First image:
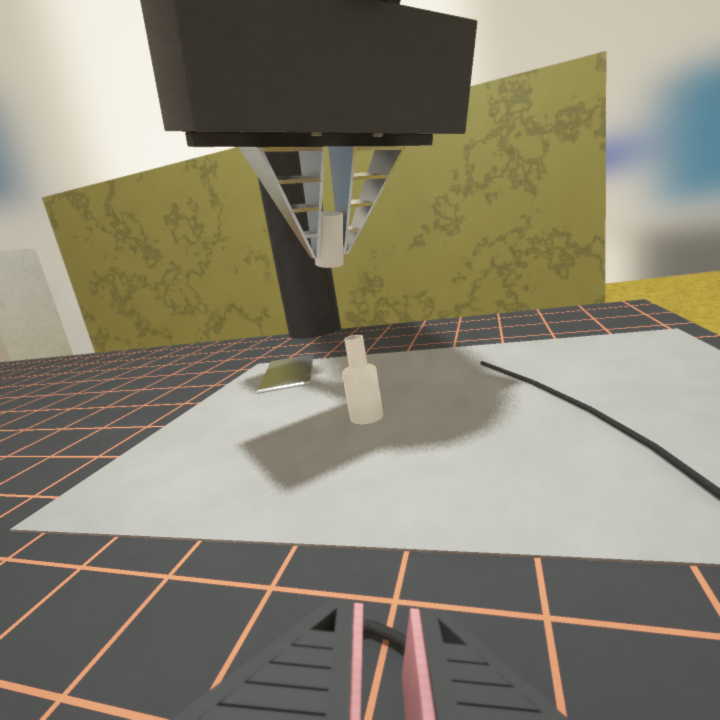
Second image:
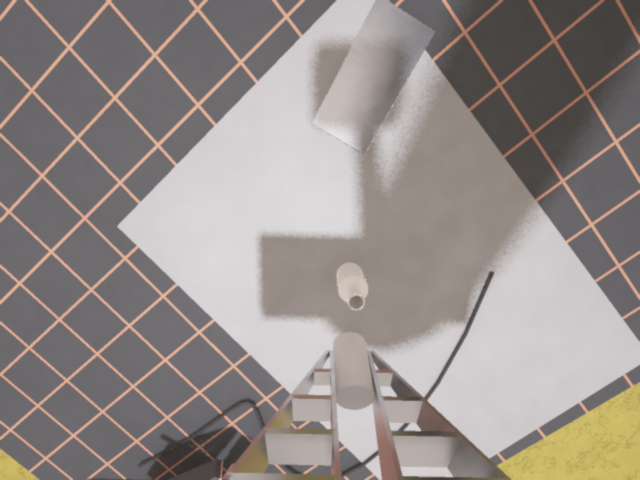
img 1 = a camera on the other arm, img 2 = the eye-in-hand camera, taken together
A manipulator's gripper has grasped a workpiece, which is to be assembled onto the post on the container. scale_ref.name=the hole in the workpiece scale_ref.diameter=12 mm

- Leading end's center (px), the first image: (329, 263)
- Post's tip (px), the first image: (353, 337)
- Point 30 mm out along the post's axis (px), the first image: (345, 289)
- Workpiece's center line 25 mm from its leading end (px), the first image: (328, 218)
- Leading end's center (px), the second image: (349, 343)
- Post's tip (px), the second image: (356, 302)
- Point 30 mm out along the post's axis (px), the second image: (362, 325)
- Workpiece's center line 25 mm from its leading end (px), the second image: (354, 391)
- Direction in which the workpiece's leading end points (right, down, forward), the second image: [0.01, -0.46, 0.89]
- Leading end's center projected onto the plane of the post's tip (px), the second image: (343, 303)
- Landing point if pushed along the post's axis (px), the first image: (342, 340)
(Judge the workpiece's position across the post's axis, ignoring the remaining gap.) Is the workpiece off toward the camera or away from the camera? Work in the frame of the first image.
toward the camera
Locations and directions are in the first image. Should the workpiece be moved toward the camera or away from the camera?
away from the camera
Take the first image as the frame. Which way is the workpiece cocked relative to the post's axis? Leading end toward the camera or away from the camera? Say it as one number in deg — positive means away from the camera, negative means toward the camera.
13
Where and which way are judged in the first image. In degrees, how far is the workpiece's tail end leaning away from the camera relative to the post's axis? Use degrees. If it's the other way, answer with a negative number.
-13
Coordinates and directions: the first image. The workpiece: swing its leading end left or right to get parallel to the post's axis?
Right
